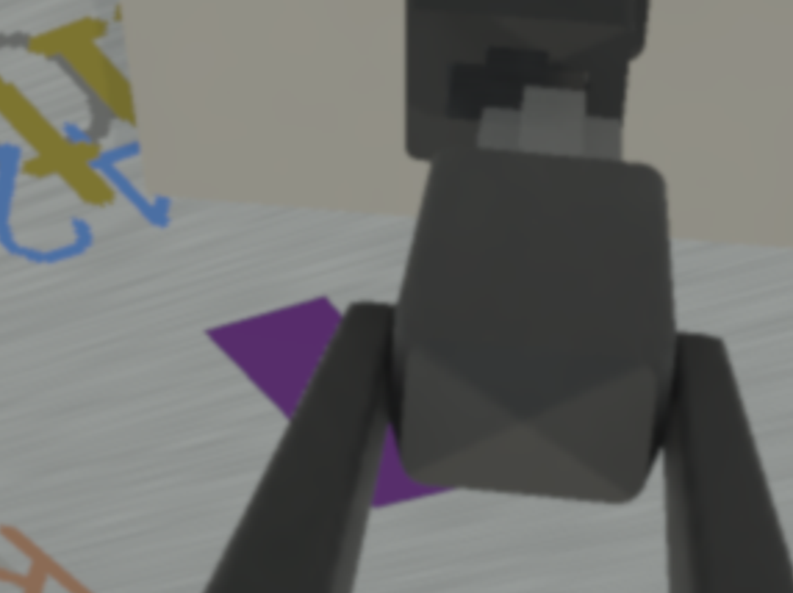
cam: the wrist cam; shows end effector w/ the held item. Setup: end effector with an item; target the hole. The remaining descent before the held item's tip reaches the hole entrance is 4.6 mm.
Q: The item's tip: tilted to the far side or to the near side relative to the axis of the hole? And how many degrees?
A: far side, 25°
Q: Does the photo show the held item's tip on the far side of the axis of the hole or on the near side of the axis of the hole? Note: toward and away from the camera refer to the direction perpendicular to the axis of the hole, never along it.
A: far side
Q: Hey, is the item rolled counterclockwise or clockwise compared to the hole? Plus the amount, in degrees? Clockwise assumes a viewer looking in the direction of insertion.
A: clockwise, 1°
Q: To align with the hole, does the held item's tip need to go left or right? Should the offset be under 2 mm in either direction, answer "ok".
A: left
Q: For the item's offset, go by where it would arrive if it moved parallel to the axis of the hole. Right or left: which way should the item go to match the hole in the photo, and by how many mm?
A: Left, 3 mm
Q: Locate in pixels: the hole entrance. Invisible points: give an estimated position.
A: (514, 95)
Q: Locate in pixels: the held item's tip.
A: (549, 149)
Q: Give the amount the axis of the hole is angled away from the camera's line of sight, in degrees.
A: 45°
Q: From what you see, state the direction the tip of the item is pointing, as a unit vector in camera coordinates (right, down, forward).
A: [0.06, -0.28, 0.96]
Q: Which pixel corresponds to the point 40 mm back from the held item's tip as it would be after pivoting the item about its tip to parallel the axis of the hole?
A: (514, 579)
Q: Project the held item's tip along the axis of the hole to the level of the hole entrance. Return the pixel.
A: (553, 109)
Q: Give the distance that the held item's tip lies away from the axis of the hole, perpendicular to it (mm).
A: 4 mm
